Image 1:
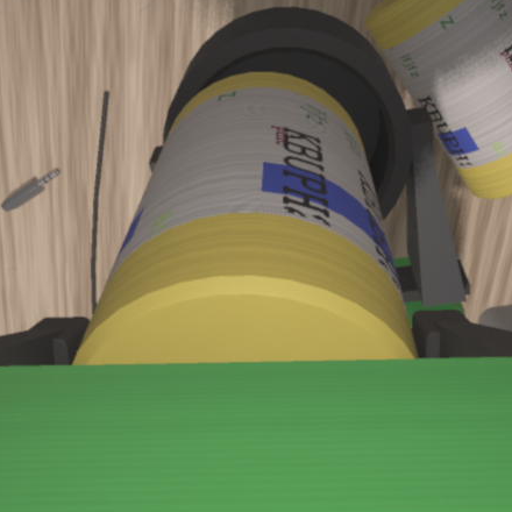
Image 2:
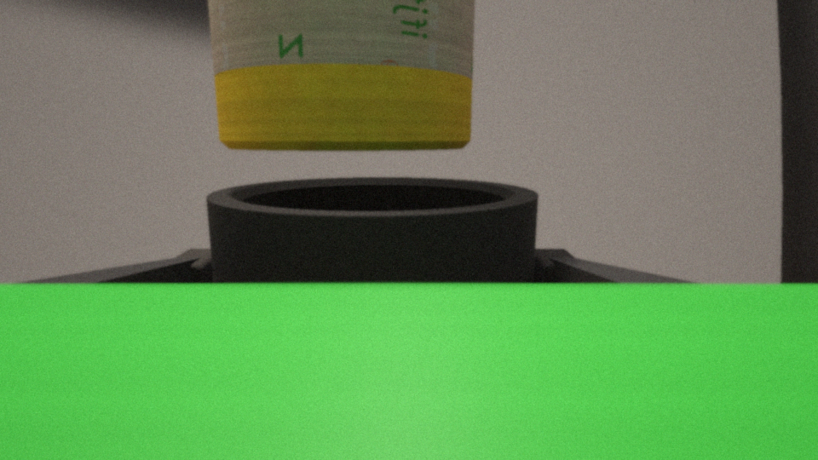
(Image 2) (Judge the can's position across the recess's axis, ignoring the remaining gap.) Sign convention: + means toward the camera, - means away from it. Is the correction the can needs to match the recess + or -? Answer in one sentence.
The correction is +.

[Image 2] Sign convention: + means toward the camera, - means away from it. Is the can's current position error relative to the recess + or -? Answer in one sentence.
The error is -.

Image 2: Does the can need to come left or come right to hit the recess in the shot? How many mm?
Right, 7.0 mm

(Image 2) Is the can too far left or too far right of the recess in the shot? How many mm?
Left, 7.0 mm

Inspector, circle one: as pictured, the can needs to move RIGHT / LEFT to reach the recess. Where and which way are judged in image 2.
Right
